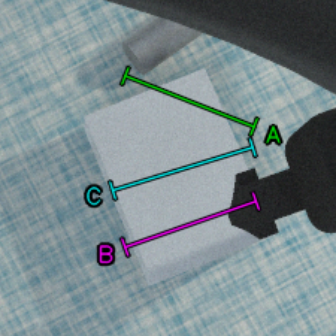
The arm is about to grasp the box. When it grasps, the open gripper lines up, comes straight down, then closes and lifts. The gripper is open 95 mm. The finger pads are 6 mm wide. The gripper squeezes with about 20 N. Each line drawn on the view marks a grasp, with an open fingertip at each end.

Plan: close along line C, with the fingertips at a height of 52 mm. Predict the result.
The fingers miss it, and close on air.
